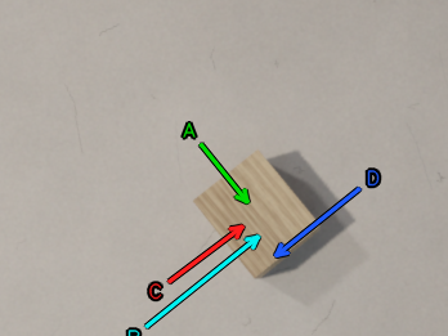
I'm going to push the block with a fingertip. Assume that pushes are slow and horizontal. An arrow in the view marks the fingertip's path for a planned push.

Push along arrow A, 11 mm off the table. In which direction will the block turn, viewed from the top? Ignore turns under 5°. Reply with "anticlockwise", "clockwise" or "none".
none
